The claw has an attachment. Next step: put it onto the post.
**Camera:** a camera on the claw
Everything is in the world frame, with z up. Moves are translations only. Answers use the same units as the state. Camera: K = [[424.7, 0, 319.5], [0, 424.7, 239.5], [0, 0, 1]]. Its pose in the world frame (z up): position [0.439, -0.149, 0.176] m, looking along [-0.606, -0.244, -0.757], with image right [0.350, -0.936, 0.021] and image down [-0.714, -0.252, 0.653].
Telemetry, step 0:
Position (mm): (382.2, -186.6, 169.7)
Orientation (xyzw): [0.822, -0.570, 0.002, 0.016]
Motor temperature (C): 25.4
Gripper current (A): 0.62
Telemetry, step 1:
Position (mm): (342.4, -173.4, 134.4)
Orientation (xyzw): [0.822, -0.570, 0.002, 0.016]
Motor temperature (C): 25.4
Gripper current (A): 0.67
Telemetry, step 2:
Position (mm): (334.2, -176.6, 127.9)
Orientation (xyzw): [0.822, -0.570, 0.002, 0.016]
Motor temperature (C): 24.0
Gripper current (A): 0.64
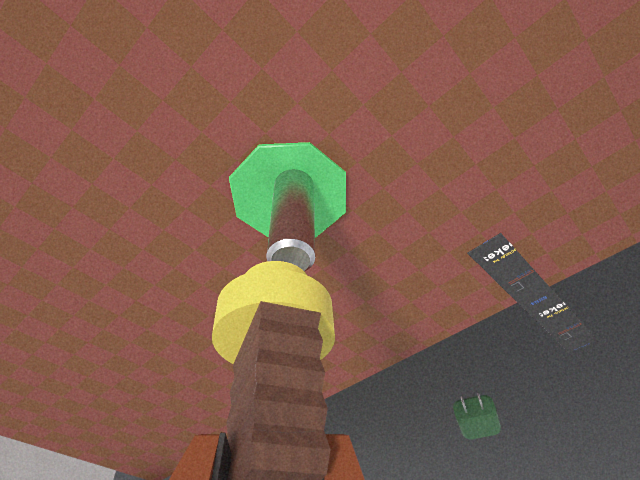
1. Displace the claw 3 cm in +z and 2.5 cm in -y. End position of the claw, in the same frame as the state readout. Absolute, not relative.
(334.2, -201.6, 157.9)
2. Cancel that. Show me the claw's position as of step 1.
(342.4, -173.4, 134.4)
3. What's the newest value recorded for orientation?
[0.822, -0.570, 0.002, 0.016]
